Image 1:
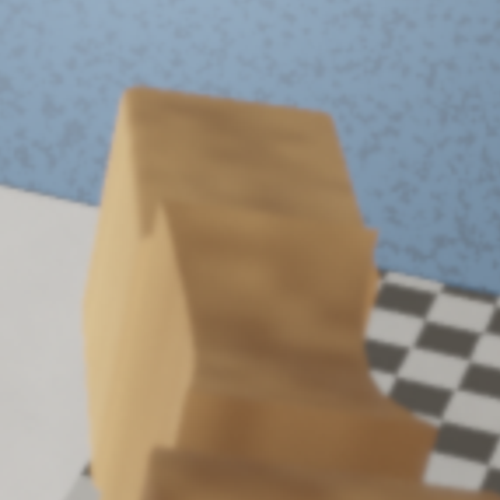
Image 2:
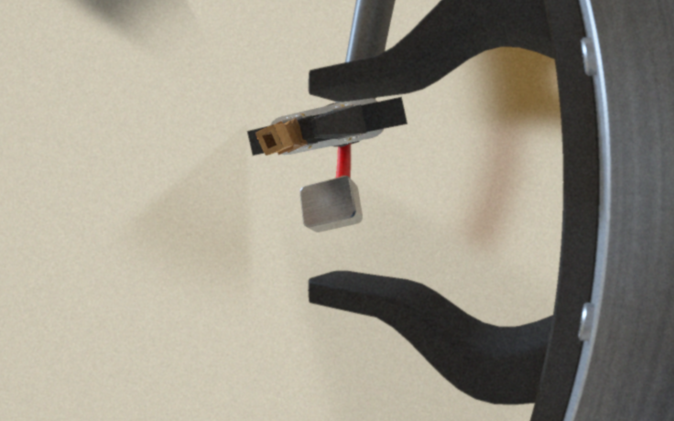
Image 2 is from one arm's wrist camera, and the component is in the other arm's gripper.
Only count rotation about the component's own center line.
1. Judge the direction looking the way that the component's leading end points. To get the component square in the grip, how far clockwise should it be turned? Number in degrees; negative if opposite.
-12

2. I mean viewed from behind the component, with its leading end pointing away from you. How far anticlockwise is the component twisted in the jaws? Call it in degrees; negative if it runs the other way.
-12

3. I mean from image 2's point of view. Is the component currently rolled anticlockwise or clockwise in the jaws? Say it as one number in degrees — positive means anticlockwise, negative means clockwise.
12
